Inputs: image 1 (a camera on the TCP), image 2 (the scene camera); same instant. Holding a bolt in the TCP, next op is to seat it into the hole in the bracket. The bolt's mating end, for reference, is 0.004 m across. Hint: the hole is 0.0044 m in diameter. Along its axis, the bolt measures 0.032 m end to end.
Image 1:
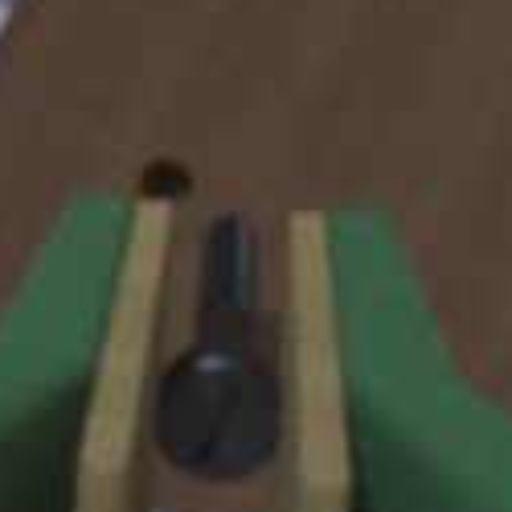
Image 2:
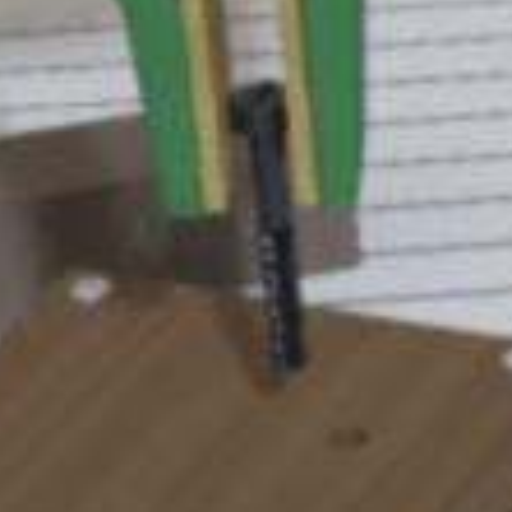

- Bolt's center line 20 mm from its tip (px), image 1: (223, 342)
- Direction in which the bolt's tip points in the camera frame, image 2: [0.03, 0.92, 0.39]
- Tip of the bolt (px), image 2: (290, 363)
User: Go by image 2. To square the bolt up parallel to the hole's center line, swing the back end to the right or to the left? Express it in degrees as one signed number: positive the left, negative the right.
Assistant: 0
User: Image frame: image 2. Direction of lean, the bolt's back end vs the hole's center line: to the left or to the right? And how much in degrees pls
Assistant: 0°
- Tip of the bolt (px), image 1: (230, 237)
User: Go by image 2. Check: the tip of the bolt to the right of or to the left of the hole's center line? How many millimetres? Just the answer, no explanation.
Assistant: 5.3 mm left
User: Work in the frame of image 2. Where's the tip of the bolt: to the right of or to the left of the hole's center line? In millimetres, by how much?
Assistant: 5.3 mm left
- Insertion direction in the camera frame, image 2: [0.03, 0.92, 0.39]
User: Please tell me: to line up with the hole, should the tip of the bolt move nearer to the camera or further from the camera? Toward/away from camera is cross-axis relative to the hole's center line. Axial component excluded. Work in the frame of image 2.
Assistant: Nearer
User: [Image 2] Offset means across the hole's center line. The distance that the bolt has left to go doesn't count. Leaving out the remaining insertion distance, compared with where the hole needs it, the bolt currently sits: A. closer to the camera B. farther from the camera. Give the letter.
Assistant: B
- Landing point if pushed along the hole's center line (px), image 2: (298, 437)
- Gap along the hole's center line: 9.1 mm
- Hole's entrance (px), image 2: (348, 438)
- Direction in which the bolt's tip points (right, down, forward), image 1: [0.02, -0.17, 0.99]
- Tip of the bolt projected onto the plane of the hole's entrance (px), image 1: (232, 200)
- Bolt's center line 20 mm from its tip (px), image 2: (272, 196)
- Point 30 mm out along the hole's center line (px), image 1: (138, 329)
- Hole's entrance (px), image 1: (165, 185)
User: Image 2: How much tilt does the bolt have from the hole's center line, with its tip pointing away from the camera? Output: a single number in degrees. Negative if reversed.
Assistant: 0
